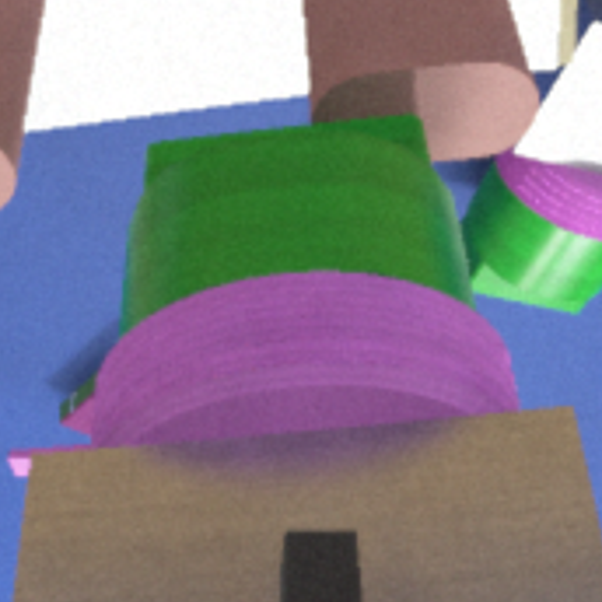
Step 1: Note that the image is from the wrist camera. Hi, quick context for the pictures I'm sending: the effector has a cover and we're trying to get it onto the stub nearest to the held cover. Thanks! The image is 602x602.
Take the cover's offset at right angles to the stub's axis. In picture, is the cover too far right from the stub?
No
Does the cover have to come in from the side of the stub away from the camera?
Yes
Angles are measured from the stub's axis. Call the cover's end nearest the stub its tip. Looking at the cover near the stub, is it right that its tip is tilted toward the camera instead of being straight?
No
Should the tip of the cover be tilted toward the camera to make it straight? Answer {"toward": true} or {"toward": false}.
{"toward": true}
